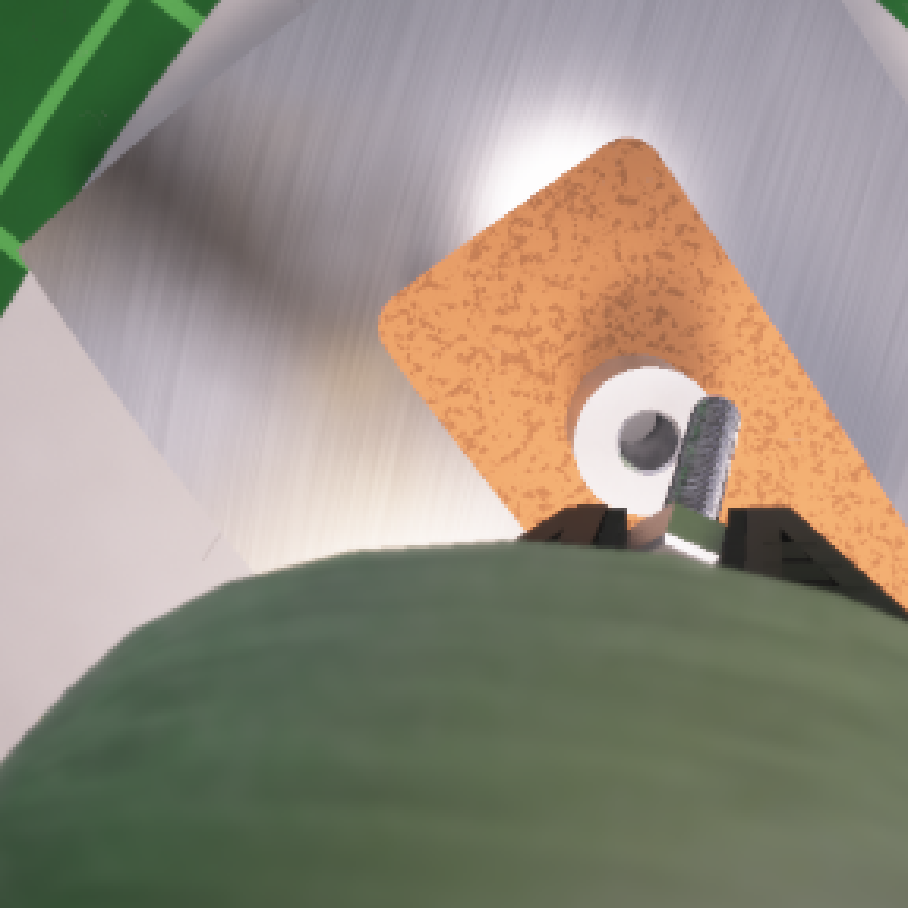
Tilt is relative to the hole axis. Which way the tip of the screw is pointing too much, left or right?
It points too much to the right.
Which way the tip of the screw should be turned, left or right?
It should be turned to the left.
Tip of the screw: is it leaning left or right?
Right.
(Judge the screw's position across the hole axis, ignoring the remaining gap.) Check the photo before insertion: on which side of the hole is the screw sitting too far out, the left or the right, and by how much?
The right, 6.9 mm
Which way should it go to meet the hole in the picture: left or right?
Left
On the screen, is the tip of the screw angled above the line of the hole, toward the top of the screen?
Yes
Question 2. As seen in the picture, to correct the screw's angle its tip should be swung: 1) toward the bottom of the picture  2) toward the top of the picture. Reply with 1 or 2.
1
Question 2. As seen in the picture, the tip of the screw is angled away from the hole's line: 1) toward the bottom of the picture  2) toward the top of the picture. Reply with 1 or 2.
2
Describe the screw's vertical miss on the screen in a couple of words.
Too far up
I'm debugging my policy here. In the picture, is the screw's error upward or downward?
Upward
